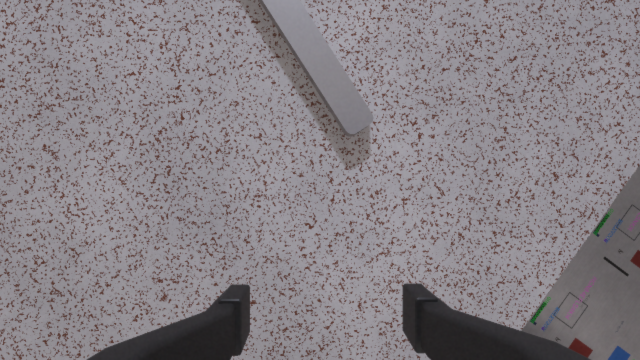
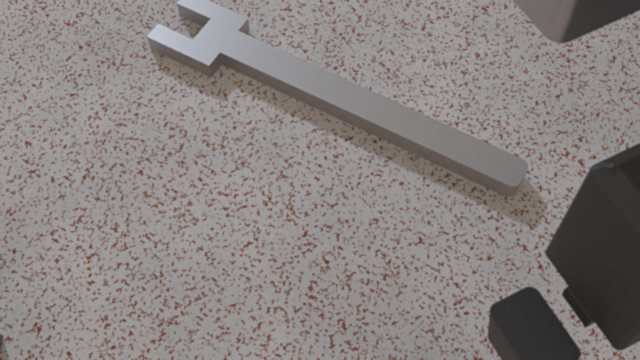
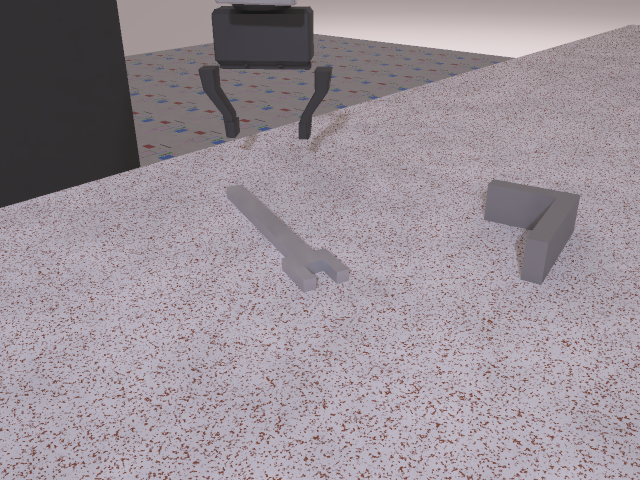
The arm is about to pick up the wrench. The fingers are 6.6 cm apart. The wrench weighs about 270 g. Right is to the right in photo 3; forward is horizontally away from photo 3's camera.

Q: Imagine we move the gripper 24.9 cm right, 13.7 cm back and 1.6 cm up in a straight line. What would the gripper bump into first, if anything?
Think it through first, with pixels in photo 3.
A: Path of the gripper's tip: (268, 135) to (553, 161)
Height above the table: 3.5 cm to 5.1 cm
Nothing is in the way.
Answer: Nothing
